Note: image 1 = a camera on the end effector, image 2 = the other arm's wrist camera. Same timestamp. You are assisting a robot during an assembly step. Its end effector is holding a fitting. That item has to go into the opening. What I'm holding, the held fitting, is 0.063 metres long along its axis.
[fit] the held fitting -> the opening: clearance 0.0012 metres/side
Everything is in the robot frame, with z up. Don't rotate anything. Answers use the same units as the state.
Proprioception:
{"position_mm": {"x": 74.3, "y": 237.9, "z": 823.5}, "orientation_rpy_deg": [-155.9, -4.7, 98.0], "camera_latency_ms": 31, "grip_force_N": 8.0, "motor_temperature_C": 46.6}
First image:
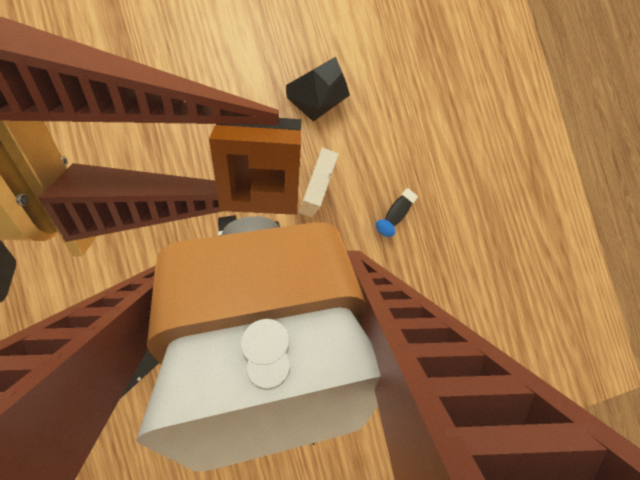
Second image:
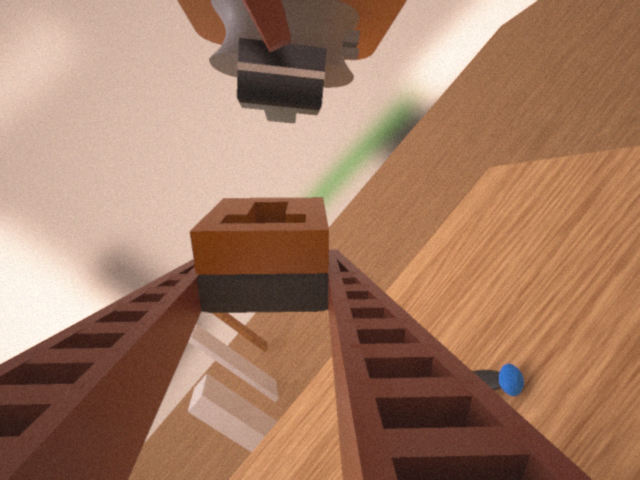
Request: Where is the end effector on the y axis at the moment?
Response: 237.9 mm
